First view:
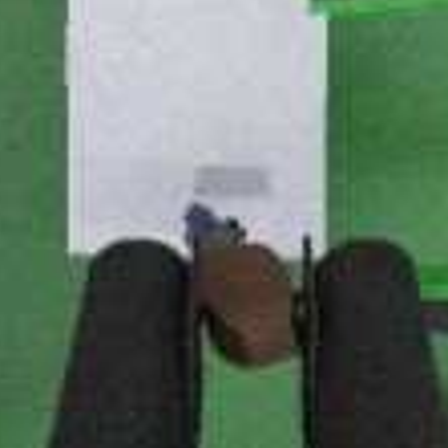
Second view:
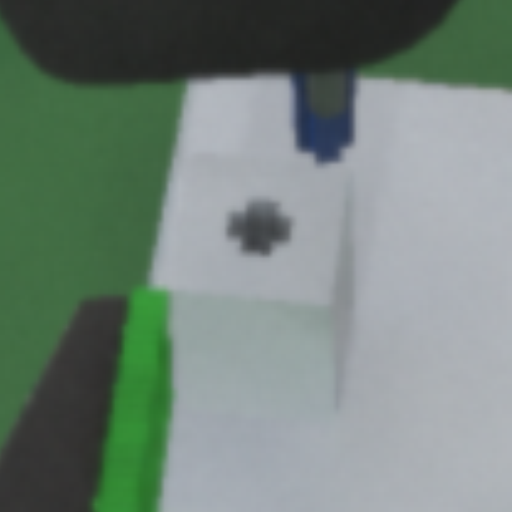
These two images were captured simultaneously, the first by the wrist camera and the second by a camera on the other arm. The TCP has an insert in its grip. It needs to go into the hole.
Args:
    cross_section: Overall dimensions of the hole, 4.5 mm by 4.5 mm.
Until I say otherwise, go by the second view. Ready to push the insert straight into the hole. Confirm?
No. Tilt the insert's tail end 10° away from the camera, pivoting on its tip. Roll it 15° clockwise, as seen from its tail end. Move the insert 5 mm left and 4 mm toward the camera. Then push it straight in.
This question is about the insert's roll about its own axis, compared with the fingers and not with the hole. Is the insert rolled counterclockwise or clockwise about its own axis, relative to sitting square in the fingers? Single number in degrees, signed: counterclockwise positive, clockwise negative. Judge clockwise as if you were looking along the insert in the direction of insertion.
+15
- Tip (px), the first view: (197,215)
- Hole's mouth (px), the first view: (231,232)
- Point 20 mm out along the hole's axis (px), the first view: (228,273)
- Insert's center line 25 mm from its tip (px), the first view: (222,259)
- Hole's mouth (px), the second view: (259,226)
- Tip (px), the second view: (324,138)
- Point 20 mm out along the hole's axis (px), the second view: (243,64)
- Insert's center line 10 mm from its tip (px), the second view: (323,77)
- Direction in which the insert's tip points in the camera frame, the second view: [0.02, 0.41, 0.91]
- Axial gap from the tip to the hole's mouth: 5 mm
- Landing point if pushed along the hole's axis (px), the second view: (326,174)
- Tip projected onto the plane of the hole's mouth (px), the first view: (198,206)
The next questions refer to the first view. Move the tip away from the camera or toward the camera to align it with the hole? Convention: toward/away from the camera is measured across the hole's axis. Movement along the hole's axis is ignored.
Away
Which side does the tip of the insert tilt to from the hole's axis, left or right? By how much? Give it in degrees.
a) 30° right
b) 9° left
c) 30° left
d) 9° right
b
